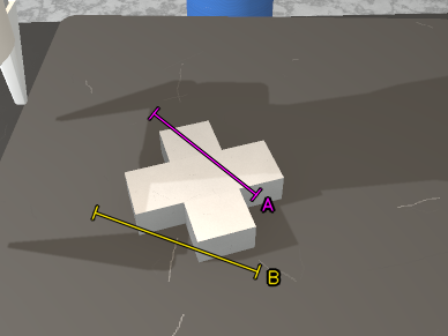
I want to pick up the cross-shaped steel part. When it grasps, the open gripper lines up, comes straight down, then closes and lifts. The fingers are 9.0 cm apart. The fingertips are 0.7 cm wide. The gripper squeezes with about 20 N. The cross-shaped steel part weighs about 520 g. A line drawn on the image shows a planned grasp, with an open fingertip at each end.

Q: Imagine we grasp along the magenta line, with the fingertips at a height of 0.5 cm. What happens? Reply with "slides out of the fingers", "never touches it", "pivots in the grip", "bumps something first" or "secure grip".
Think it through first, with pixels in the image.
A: Open fingertips: (153, 113) and (256, 194)
Way in: a finger hits the cross-shaped steel part at (255, 183).
Answer: bumps something first
